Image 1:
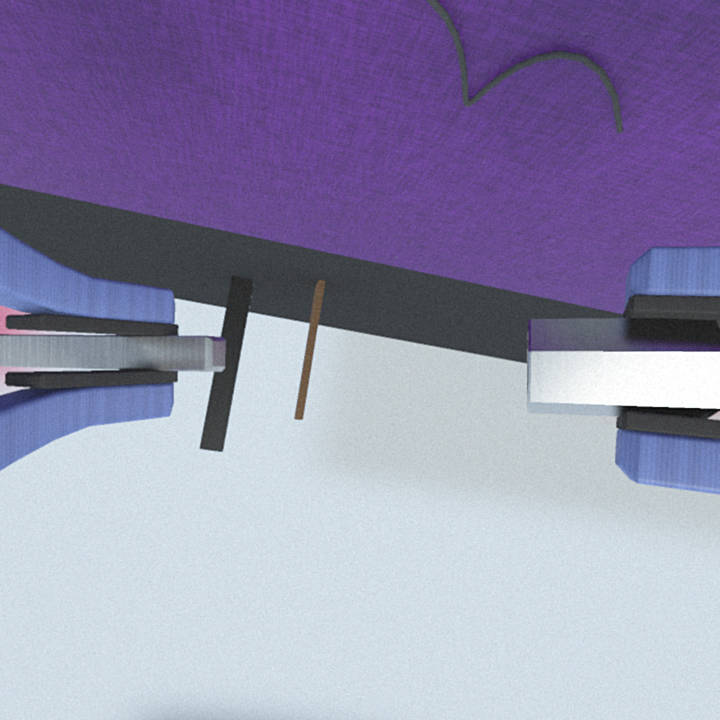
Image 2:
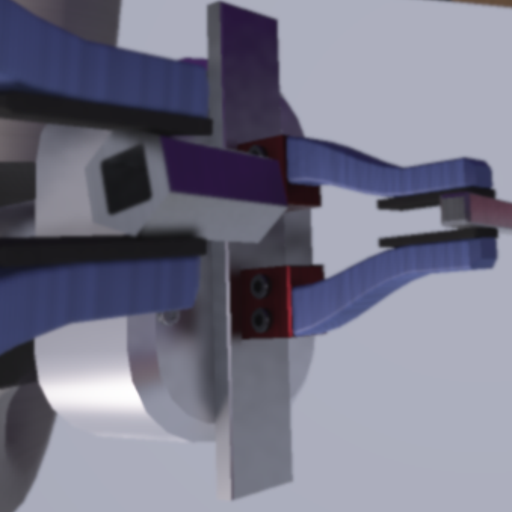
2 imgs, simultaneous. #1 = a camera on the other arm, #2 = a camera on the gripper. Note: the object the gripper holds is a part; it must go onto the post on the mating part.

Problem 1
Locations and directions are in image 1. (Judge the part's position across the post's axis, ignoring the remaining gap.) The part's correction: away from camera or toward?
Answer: Away from the camera.
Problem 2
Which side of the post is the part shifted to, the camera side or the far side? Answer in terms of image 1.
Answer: The camera side, 9 mm.
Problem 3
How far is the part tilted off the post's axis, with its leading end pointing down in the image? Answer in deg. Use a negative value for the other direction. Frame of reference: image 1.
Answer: 0.4
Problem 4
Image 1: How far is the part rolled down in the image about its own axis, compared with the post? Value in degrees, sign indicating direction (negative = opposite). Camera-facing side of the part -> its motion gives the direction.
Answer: 11.7
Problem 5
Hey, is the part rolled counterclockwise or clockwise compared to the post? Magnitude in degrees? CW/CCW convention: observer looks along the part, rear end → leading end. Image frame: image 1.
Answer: 11.7° counterclockwise
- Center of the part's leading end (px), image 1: (527, 366)
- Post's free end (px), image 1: (219, 353)
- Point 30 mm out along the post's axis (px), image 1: (382, 356)
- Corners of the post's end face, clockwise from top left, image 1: (211, 338), (226, 339), (226, 368), (211, 368)
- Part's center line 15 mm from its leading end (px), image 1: (648, 368)
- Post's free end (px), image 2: (453, 209)
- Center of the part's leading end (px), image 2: (250, 196)
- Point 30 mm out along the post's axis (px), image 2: (382, 196)
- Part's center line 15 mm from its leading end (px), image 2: (171, 186)
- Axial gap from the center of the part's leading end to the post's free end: 52 mm
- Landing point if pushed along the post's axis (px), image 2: (412, 218)
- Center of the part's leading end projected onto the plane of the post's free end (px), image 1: (191, 360)
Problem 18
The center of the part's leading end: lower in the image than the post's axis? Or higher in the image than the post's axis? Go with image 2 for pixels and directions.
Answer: Lower
